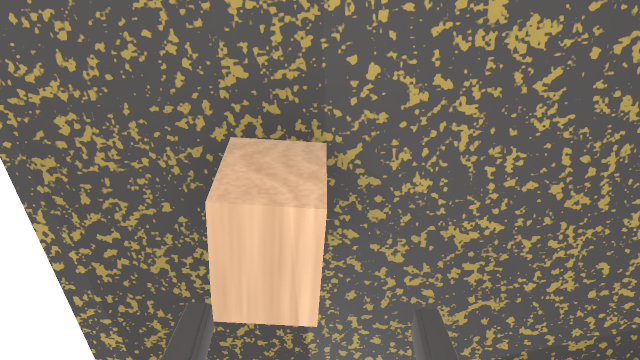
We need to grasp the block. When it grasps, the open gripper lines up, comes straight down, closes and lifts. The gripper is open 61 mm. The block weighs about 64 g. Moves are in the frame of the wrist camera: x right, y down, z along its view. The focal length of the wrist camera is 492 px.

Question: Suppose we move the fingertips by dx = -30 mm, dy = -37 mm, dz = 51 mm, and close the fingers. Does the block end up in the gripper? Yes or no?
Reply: No

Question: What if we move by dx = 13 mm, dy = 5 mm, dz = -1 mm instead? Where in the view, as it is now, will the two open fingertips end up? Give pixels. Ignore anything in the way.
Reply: (254, 334) and (454, 339)

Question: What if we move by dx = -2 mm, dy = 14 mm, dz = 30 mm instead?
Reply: (224, 329) and (390, 334)

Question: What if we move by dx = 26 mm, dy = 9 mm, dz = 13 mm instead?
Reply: (299, 332) and (482, 337)
